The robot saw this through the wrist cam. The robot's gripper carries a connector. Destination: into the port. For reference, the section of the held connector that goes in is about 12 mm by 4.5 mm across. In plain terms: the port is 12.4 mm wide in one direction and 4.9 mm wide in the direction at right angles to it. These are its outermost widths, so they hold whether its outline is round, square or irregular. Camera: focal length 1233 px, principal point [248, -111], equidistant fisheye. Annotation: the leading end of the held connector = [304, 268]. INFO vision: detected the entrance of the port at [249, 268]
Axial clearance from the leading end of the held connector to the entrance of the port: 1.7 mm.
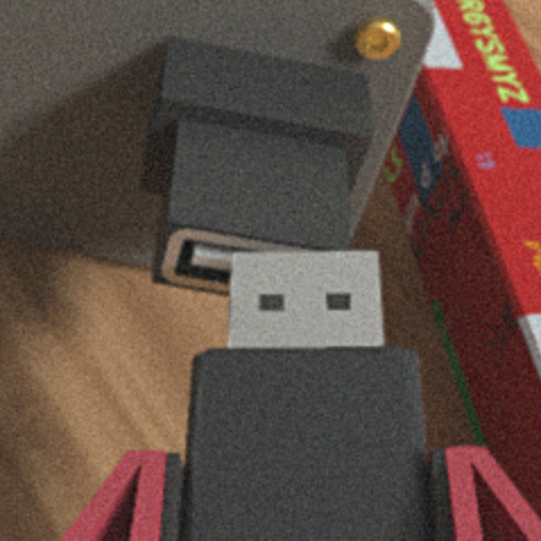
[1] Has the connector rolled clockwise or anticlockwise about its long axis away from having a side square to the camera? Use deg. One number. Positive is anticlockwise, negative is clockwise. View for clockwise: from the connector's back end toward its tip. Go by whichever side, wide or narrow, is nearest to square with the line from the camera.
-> 0

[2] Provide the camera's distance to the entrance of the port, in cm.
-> 10.7 cm

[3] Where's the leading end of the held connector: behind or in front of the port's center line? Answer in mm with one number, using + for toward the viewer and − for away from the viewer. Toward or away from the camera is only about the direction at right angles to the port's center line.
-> 2.0

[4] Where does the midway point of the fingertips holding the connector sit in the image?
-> [306, 478]

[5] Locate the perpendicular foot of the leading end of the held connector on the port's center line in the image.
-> [249, 283]

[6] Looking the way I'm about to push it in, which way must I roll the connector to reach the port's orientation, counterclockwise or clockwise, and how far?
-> Clockwise, 15°.

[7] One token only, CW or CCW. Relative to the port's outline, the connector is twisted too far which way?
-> CCW

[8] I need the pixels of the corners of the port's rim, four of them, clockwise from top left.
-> [183, 236], [327, 261], [312, 298], [172, 274]

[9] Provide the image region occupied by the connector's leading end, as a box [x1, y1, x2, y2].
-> [231, 248, 377, 286]

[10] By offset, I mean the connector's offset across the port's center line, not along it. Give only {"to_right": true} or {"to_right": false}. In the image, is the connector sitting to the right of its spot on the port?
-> {"to_right": true}

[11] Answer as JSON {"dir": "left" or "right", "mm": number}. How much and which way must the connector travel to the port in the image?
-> {"dir": "left", "mm": 4.6}

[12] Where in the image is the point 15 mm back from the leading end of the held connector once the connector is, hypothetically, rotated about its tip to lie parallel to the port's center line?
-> [305, 413]

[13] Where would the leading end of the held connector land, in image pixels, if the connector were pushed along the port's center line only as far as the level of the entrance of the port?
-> [304, 253]
